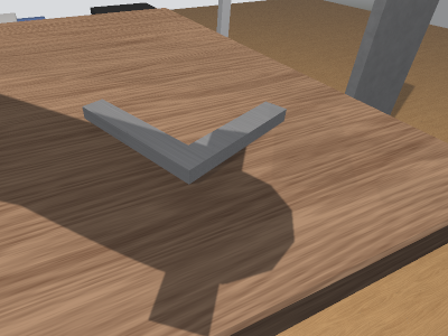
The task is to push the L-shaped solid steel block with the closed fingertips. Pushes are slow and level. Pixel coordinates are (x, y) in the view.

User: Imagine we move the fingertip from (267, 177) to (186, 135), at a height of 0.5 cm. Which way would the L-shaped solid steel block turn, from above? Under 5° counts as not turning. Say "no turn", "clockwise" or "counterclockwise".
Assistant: no turn
